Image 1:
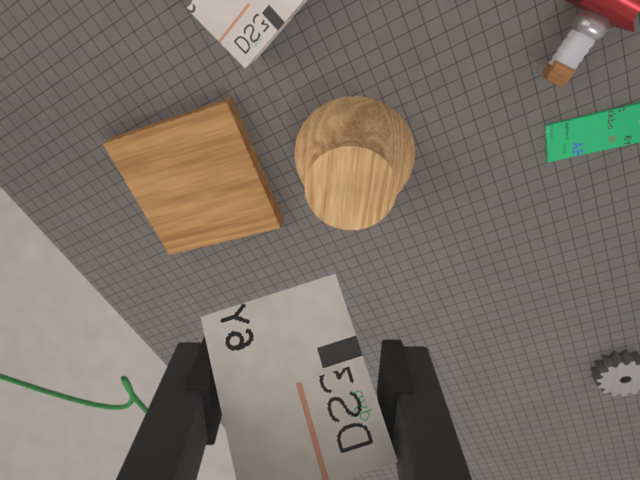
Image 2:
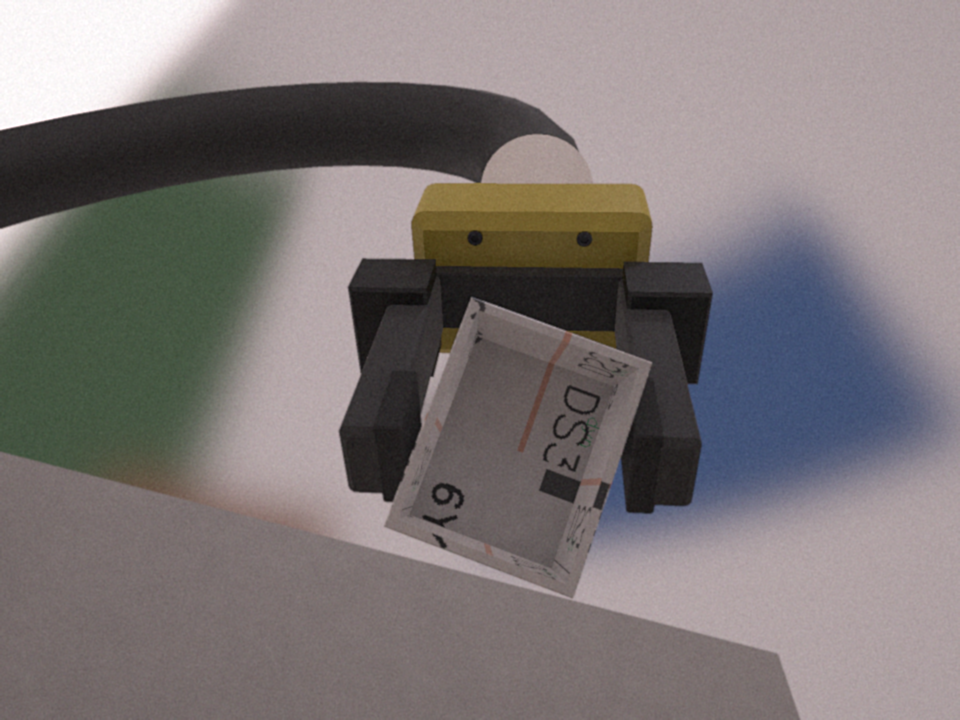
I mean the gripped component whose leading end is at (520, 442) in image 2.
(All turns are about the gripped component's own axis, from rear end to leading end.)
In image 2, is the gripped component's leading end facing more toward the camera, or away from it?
Toward
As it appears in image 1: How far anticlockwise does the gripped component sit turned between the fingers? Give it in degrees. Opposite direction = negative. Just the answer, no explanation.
18
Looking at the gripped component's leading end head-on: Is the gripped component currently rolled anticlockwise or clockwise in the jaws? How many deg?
18° clockwise
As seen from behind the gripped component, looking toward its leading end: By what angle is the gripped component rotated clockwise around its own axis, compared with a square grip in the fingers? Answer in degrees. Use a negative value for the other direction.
-18
